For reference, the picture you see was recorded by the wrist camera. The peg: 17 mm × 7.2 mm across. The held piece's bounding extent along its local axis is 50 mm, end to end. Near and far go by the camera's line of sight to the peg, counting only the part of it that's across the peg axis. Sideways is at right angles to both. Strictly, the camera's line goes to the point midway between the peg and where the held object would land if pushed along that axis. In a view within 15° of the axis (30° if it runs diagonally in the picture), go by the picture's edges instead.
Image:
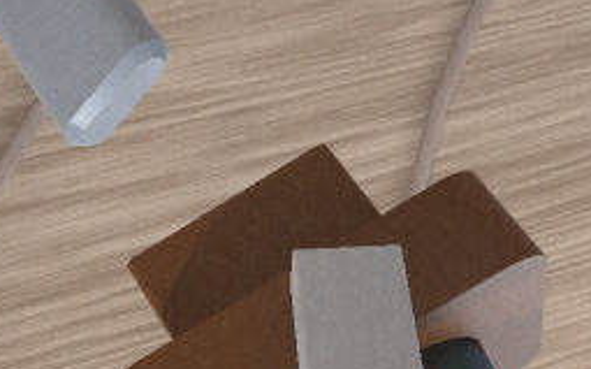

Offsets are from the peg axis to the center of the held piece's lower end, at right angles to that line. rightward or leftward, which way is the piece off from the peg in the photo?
rightward
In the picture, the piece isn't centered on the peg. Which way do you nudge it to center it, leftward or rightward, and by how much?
Leftward, 2.1 mm
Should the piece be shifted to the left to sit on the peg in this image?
Yes
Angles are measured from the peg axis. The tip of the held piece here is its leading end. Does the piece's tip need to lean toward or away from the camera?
It needs to lean away from the camera.
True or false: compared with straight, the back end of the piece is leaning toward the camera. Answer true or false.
false
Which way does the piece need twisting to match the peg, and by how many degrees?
Counterclockwise, 30°
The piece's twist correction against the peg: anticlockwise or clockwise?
The twist correction is anticlockwise.
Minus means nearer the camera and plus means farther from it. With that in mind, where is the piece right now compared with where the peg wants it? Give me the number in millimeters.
+4.0 mm
